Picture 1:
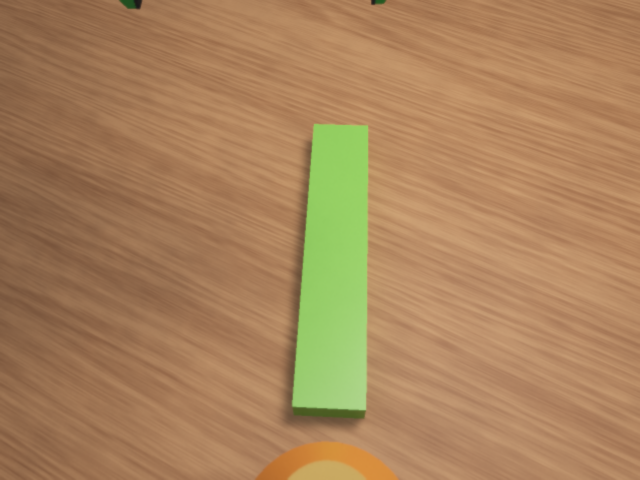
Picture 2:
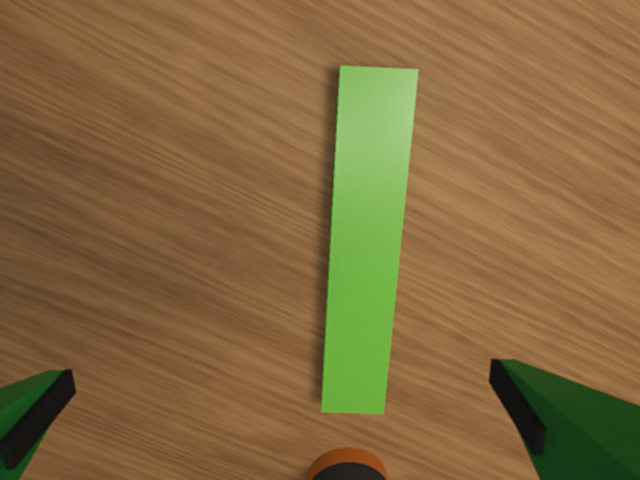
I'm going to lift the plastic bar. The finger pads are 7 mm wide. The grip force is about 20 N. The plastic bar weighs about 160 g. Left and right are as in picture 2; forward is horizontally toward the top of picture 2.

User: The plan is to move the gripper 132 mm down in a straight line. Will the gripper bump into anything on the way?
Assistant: No.
